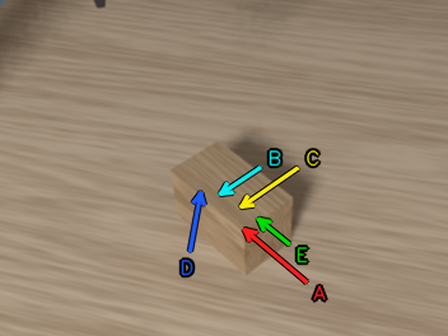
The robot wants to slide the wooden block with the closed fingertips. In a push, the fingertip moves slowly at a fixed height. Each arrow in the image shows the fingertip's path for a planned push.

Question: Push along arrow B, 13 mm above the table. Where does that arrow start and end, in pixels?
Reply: From (259, 167) to (221, 193)

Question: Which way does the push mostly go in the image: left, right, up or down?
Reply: left

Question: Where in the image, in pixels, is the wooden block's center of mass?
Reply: (231, 206)

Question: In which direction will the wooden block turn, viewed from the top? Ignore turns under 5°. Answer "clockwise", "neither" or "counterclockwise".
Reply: counterclockwise
